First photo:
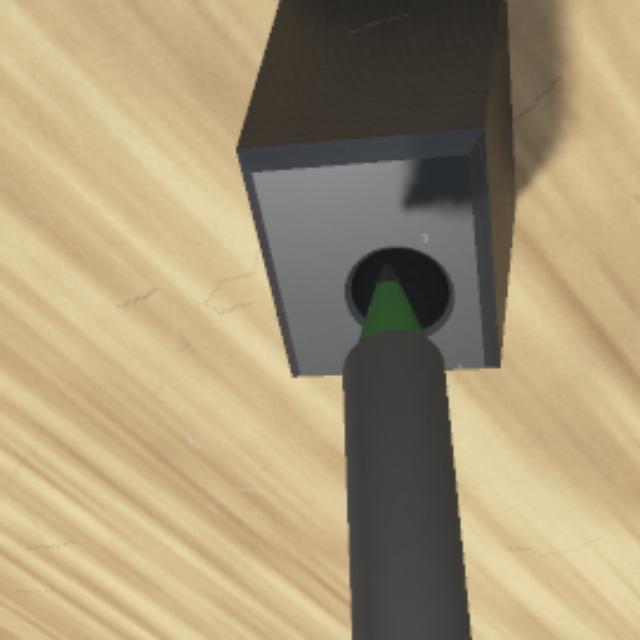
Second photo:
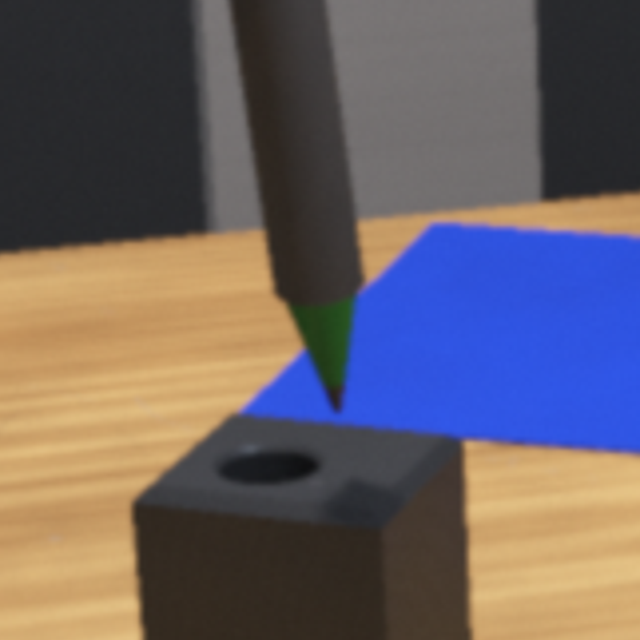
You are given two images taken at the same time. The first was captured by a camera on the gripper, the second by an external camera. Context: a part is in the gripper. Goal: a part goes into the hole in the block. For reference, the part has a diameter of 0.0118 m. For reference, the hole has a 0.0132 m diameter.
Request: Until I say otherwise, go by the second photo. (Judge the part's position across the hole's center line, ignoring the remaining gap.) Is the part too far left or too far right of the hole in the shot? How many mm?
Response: Right, 9 mm
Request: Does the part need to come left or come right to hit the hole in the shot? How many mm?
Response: Left, 9 mm
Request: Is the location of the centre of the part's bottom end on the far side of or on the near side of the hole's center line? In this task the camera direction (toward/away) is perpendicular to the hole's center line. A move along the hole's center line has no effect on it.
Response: Near side
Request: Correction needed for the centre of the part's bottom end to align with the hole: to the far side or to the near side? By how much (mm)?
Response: 5 mm to the far side
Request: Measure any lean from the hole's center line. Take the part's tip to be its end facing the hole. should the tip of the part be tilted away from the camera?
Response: no
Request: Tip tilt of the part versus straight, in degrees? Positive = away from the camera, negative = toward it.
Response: +8°
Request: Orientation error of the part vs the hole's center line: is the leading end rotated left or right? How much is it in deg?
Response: 5° right
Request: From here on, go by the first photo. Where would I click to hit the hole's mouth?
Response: [399, 296]
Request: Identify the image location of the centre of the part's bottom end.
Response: [386, 268]
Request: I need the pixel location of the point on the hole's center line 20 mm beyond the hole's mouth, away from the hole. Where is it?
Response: [382, 400]
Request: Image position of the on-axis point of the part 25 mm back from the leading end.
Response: [396, 412]
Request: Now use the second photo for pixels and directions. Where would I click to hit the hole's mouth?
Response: [269, 463]
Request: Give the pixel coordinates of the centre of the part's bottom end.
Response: [337, 411]
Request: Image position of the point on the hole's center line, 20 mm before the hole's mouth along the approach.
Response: [260, 320]
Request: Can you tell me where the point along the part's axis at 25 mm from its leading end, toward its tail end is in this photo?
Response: [312, 239]
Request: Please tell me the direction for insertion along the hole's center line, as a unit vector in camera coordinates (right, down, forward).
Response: [0.01, 0.93, 0.37]
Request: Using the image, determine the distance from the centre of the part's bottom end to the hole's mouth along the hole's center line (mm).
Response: 9
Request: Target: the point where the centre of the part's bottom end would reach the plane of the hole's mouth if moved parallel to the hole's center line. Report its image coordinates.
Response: [341, 473]
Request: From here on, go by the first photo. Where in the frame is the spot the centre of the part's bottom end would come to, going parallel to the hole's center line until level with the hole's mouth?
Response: [394, 224]
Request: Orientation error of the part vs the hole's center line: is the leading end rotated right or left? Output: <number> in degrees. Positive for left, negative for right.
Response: 9
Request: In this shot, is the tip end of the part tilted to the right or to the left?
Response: It's tilted to the left.
